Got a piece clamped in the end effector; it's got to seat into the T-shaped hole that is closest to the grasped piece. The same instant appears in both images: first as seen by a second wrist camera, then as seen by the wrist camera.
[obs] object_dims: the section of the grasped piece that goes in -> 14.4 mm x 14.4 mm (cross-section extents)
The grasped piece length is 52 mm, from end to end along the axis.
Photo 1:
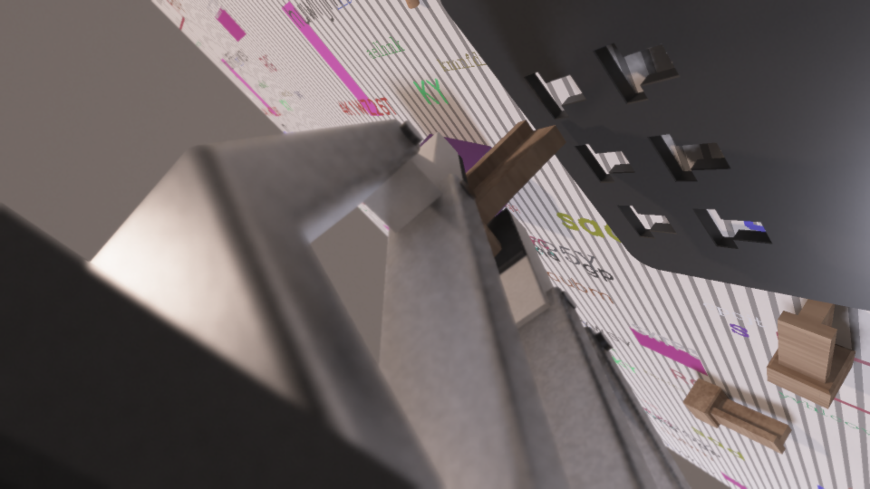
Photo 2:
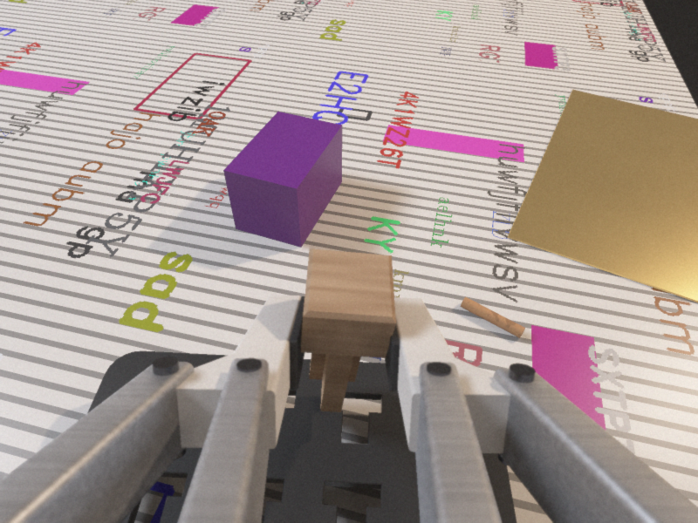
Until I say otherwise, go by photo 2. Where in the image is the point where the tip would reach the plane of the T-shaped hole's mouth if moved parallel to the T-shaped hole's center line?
[331, 403]
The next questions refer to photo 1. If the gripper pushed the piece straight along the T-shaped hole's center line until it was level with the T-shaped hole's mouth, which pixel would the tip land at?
[562, 116]
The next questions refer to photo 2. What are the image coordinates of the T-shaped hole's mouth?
[355, 417]
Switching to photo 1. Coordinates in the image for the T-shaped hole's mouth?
[557, 93]
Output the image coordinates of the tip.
[545, 137]
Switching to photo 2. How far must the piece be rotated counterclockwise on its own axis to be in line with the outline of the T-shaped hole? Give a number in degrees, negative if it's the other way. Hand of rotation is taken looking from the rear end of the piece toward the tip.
-2
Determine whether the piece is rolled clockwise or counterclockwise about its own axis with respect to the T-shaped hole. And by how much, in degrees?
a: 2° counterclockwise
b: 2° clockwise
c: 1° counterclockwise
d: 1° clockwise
a
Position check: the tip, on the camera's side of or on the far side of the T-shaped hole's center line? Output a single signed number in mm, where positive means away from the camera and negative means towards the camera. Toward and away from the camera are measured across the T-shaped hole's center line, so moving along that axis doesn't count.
4.6
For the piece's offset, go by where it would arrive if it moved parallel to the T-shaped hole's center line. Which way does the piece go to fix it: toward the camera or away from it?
Toward the camera, 4.6 mm.
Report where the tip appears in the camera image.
[331, 389]
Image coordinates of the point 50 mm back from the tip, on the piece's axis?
[349, 288]
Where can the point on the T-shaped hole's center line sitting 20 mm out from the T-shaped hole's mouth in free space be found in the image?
[357, 385]
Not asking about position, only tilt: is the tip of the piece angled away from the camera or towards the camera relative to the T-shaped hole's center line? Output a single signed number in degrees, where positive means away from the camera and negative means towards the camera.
1
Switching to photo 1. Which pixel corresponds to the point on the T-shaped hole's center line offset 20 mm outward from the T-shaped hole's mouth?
[516, 142]
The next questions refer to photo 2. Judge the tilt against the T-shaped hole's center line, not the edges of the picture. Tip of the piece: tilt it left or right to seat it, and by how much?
Right by 5°
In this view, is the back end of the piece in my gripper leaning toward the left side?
No
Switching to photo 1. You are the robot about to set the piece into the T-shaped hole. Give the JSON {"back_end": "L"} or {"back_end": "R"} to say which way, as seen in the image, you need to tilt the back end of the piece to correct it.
{"back_end": "R"}
